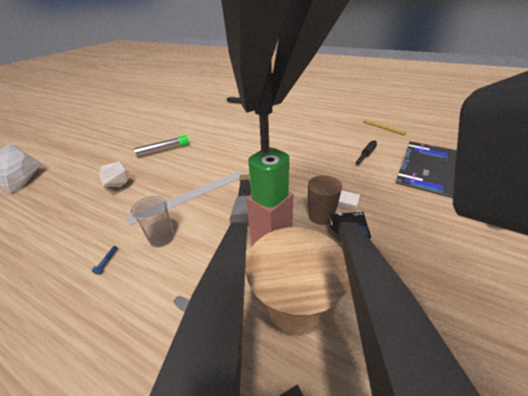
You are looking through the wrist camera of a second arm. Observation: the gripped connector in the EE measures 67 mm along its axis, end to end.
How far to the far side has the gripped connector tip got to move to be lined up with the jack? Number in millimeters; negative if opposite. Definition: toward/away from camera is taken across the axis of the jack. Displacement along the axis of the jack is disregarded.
-2
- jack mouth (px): (270, 159)
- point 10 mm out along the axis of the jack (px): (269, 147)
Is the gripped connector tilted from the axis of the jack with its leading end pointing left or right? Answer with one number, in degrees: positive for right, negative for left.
0.0
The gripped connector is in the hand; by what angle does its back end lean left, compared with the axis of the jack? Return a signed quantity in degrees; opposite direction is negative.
0.0
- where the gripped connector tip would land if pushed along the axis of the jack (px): (265, 158)
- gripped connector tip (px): (265, 152)
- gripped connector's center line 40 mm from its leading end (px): (262, 96)
